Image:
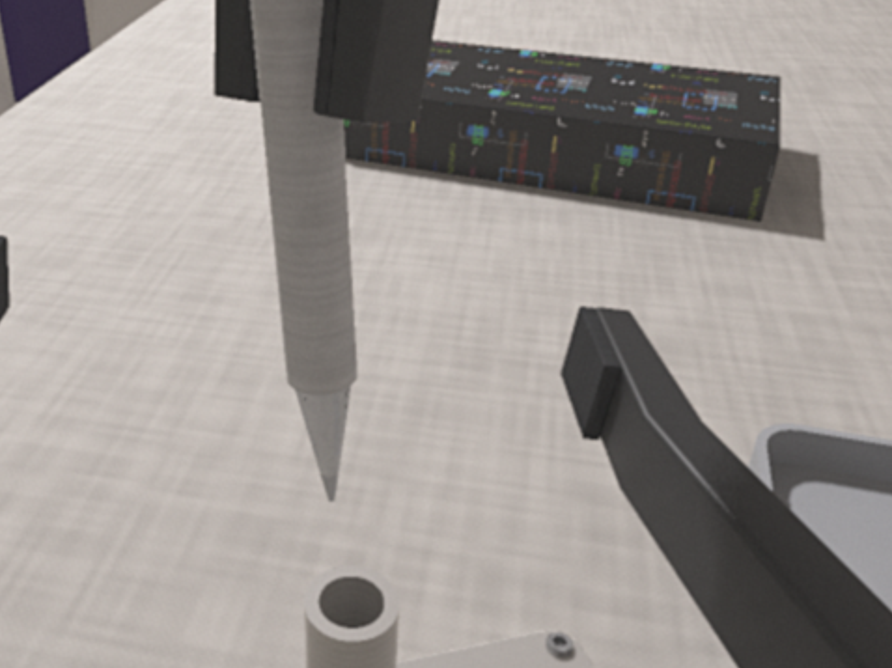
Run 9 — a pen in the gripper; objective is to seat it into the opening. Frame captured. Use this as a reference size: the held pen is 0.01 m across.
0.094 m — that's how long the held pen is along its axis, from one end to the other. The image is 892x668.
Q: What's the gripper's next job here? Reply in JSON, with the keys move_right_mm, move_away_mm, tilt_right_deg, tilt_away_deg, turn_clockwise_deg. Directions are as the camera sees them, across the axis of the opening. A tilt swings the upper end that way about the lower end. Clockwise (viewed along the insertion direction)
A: {"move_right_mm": 3.2, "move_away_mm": -1.5, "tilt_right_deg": 3, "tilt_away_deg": -5, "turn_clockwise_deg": 0}

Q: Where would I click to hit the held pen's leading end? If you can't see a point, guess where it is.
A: (331, 499)

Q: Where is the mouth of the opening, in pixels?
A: (351, 601)

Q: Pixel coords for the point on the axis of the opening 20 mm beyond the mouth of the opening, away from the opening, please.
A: (352, 508)

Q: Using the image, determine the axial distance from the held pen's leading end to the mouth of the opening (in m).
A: 0.0204

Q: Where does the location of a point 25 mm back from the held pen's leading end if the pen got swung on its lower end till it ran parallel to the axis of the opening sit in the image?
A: (331, 363)

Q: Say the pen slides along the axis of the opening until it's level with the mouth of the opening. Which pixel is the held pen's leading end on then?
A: (331, 593)
